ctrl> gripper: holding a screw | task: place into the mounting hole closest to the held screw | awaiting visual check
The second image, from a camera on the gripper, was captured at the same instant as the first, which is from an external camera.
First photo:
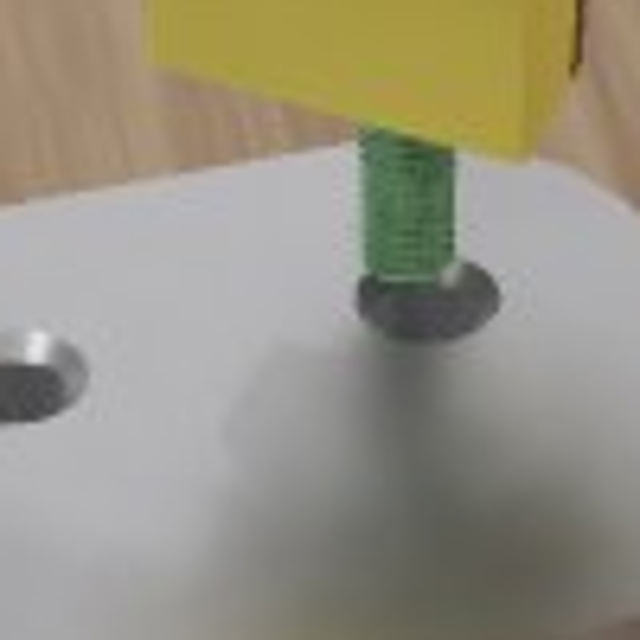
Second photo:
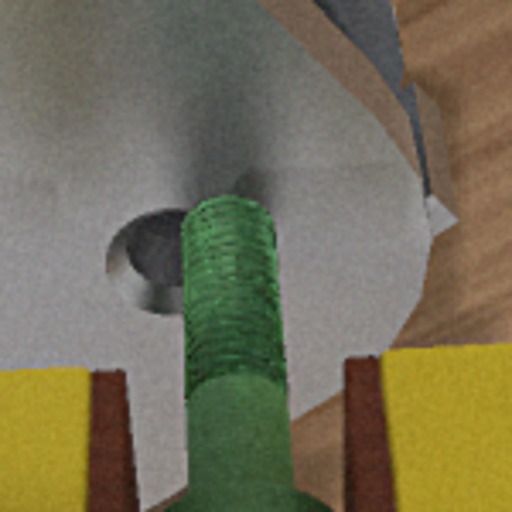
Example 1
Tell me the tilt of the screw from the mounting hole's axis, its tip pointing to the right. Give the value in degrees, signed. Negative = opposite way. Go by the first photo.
0
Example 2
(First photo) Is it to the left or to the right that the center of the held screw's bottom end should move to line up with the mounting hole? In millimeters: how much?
right, 1 mm
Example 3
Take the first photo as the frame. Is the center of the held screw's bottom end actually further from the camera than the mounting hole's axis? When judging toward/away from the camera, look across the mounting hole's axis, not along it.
yes
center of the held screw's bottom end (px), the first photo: (407, 255)
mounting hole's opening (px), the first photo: (427, 297)
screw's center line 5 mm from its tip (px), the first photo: (407, 191)
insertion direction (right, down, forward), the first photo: [-0.03, 0.82, 0.57]
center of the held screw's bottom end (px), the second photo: (228, 231)
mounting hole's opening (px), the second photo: (177, 263)
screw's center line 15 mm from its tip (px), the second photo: (237, 400)
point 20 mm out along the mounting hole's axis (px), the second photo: (183, 496)
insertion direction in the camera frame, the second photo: [-0.10, -0.67, 0.74]
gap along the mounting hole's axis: 0 mm
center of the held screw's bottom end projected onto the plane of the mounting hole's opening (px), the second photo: (228, 229)
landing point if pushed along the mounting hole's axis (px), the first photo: (407, 257)
